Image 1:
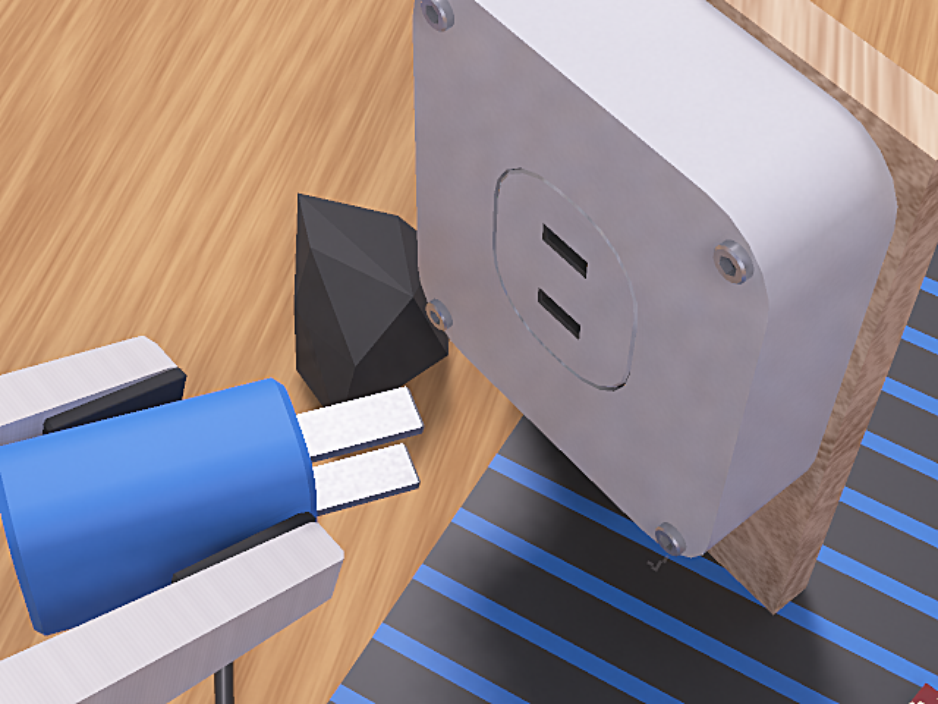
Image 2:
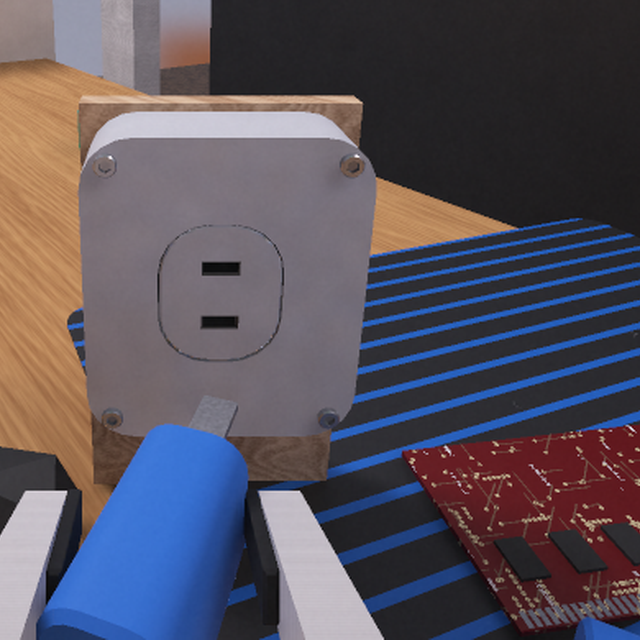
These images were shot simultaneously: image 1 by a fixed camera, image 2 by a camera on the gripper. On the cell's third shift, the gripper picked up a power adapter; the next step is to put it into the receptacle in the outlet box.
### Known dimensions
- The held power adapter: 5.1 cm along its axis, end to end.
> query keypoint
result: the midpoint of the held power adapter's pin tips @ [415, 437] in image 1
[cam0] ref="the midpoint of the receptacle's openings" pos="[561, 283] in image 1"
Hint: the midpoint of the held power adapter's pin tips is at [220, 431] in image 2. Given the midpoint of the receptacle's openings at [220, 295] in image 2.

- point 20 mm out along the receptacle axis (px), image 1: [436, 368]
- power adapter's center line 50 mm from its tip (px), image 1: [16, 544]
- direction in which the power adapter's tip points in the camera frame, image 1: [0.94, -0.24, 0.25]
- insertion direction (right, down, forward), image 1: [0.76, -0.52, 0.38]
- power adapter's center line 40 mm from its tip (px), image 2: [136, 629]
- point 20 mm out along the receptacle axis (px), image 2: [229, 353]
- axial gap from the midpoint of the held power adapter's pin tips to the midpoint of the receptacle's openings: 22.4 mm
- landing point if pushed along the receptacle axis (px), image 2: [211, 356]
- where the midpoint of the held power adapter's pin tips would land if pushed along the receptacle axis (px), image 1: [547, 344]
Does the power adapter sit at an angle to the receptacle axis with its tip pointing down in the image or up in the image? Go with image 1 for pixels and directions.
down
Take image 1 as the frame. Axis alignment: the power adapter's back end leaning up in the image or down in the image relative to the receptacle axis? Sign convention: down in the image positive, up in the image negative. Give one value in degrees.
-19.5
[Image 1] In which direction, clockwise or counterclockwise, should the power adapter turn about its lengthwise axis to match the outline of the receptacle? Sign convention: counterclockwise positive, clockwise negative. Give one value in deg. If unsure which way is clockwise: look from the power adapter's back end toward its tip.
0.0
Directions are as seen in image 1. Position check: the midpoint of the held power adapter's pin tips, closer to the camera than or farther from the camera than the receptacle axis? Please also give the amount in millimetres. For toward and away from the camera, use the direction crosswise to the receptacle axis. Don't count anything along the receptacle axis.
farther, 13.9 mm
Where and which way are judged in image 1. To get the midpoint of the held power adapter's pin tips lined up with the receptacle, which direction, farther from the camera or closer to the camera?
closer
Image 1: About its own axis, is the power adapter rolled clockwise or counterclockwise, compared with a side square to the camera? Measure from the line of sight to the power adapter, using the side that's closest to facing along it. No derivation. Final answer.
counterclockwise
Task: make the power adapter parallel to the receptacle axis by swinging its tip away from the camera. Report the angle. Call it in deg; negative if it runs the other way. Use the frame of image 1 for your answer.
6.6
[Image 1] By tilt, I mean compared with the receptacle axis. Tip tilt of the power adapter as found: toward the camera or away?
As found, the tip is tilted 6.6° toward the camera.
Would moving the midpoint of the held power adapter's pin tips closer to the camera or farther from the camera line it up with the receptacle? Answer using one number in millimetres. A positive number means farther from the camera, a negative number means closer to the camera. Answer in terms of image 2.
-14.5
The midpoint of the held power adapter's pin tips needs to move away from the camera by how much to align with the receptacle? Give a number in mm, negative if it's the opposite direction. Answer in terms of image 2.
-14.5
